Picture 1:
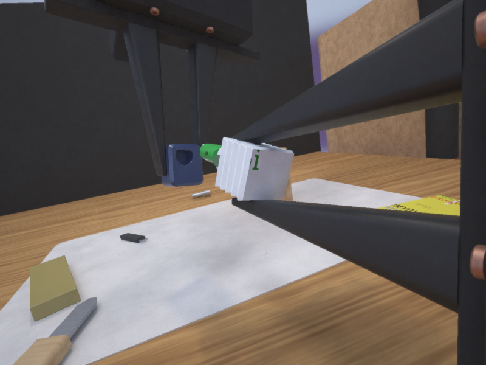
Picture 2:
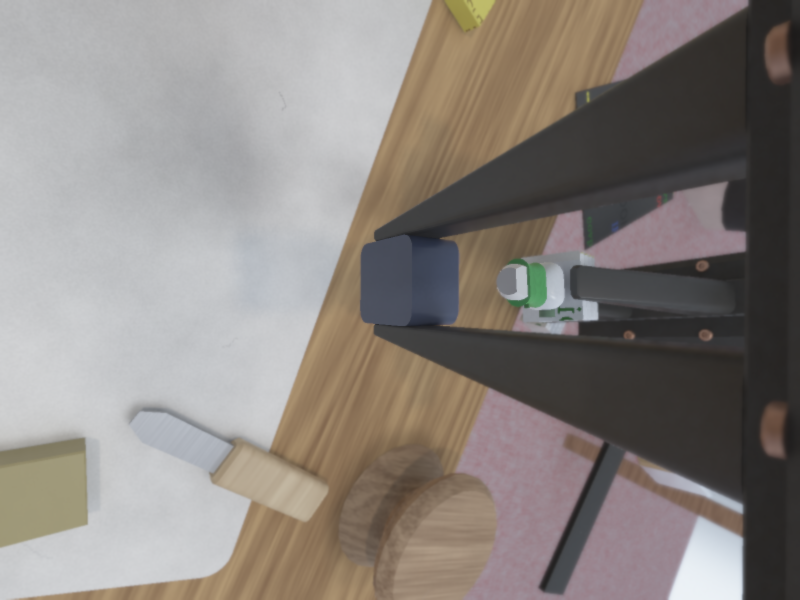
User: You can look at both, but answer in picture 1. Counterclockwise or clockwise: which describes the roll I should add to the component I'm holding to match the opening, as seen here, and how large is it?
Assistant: Counterclockwise, 4°.
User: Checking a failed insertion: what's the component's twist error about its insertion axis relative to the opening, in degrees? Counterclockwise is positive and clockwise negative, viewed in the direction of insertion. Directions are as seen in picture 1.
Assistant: -4°
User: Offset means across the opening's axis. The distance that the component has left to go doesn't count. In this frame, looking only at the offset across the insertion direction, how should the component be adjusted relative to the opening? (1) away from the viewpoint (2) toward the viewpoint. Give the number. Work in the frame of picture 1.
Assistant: 2
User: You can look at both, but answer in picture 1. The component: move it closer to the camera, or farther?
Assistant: Closer
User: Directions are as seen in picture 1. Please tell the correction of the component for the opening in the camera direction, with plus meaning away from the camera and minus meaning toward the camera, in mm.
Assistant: -3 mm
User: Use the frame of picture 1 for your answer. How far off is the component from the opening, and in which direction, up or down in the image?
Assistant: 1 mm up
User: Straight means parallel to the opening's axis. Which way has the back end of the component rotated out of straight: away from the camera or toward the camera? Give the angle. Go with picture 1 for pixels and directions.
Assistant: Toward the camera, 5°
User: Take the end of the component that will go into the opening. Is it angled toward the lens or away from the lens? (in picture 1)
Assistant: Away from the lens
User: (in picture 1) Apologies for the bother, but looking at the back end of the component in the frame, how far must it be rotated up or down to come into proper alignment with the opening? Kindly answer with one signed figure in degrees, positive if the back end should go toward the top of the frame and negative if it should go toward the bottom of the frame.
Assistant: +17°
